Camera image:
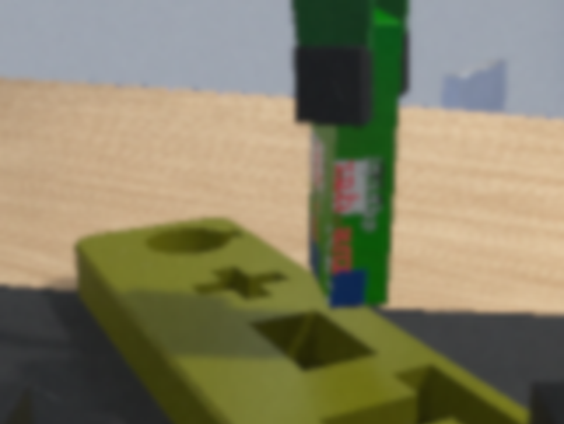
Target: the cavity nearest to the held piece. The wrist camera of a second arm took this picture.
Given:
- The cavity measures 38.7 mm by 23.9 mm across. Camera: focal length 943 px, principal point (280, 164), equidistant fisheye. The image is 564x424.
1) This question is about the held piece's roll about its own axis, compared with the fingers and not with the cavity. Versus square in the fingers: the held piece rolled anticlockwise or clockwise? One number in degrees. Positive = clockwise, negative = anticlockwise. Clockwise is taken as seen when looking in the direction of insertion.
-29
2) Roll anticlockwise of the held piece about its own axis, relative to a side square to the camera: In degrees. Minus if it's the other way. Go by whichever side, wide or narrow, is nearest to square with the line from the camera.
14
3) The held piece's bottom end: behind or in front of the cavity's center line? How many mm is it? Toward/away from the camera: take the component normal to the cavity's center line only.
Can't tell exactly from this view: somewhere between 5.0 mm in front and 6.0 mm behind. A closer look or another angle would help.
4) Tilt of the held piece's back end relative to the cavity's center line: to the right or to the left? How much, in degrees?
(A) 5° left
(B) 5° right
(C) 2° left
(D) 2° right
D
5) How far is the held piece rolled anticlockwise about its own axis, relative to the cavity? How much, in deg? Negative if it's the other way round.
-16
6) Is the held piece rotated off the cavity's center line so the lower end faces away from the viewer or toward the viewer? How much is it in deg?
away, 4°
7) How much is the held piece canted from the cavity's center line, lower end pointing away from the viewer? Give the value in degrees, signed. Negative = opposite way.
4
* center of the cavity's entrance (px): (310, 338)
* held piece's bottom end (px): (345, 284)
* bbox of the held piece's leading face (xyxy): [310, 262, 384, 309]
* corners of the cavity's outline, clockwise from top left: (247, 323), (316, 309), (379, 354), (303, 372)
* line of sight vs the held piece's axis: 65°
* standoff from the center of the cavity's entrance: 16.5 mm
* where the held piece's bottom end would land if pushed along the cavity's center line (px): (345, 337)
